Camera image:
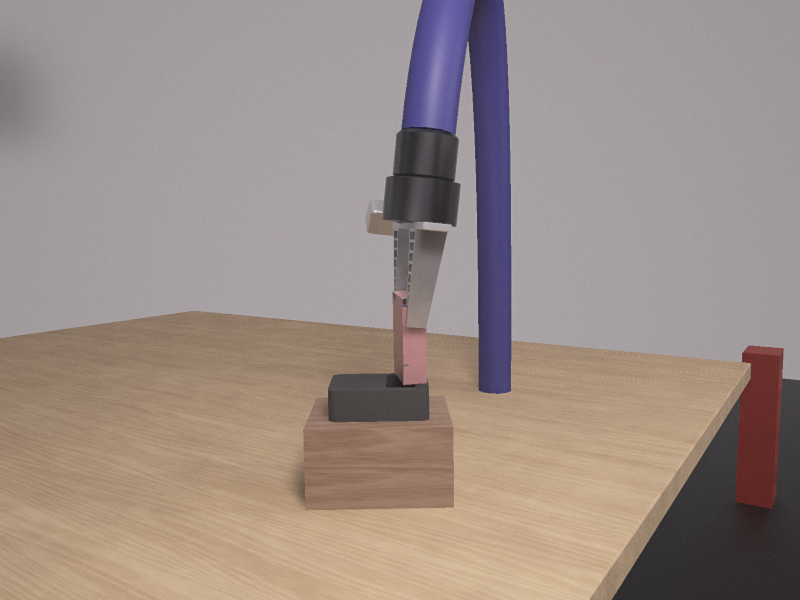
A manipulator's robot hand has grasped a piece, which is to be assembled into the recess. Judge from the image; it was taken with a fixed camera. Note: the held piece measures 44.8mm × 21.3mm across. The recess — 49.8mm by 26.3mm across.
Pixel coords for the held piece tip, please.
(409, 377)

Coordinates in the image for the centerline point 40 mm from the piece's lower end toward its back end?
(409, 335)

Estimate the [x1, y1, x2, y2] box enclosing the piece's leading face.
[393, 370, 426, 385]

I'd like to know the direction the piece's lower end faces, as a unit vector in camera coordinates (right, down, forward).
[0.02, 0.99, 0.17]

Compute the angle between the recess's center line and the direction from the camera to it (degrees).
76 degrees

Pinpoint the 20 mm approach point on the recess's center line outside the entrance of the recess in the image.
(400, 359)

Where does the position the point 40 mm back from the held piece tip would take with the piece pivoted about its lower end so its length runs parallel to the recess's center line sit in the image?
(409, 334)

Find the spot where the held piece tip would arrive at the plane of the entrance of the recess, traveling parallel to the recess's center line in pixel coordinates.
(409, 380)

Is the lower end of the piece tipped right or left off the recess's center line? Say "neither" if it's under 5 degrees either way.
neither

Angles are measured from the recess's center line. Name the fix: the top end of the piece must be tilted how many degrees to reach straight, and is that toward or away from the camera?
3 degrees away from the camera

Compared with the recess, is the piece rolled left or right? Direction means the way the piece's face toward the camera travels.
Right

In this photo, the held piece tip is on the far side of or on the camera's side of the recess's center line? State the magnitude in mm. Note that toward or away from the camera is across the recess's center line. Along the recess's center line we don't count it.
Hard to tell from this view: probably between 4 mm to the camera's side and 12 mm to the far side. A closer look or another angle would help.

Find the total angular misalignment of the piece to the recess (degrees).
3 degrees
